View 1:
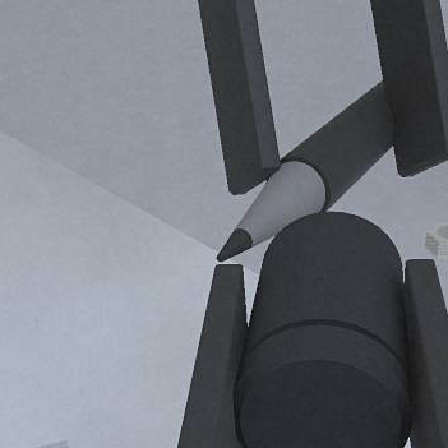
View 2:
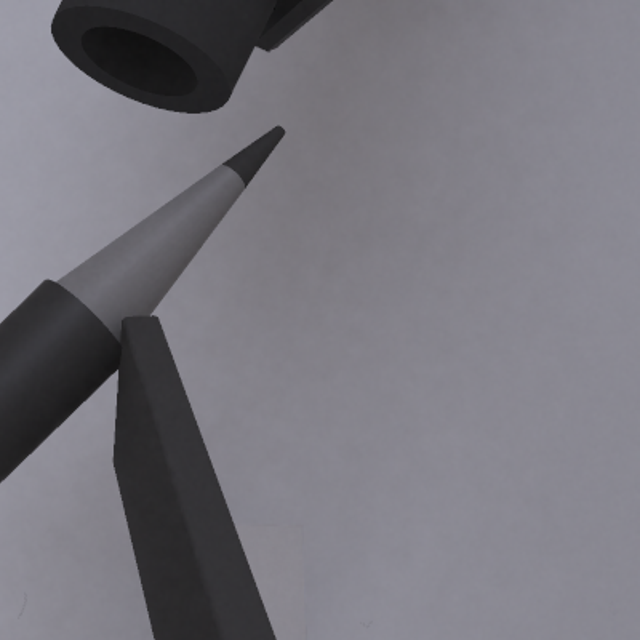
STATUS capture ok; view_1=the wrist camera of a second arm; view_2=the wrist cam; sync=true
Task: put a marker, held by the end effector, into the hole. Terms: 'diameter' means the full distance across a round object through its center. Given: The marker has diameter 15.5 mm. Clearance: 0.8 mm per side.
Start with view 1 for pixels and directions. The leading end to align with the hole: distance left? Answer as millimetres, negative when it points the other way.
-21.1

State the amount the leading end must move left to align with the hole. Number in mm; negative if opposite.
-21.1

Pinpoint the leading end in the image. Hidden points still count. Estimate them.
[220, 258]

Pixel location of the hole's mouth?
[331, 276]

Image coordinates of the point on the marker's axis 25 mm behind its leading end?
[275, 209]

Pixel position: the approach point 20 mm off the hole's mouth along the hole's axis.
[335, 229]

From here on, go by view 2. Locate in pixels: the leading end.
[281, 129]

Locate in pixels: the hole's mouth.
[138, 62]

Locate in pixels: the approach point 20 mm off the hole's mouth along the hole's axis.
[73, 194]

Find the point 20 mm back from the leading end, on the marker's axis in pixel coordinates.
[173, 235]

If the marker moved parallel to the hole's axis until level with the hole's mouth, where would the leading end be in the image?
[283, 124]

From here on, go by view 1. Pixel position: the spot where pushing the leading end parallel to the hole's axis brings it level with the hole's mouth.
[219, 260]
